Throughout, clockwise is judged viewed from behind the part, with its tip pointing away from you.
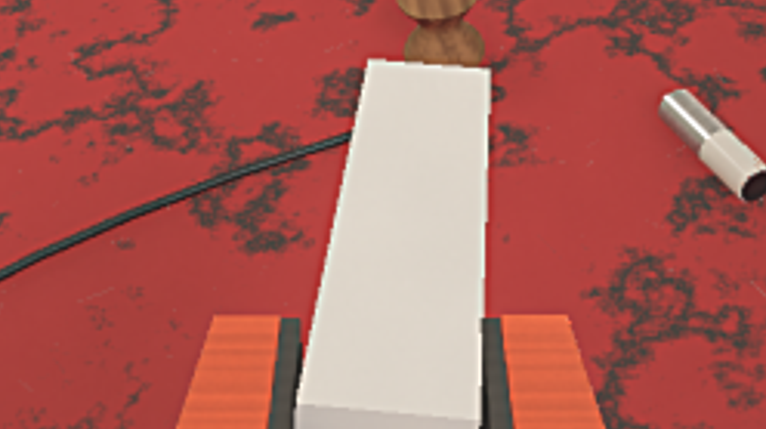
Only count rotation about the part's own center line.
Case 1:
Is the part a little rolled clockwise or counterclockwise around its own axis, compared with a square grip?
clockwise
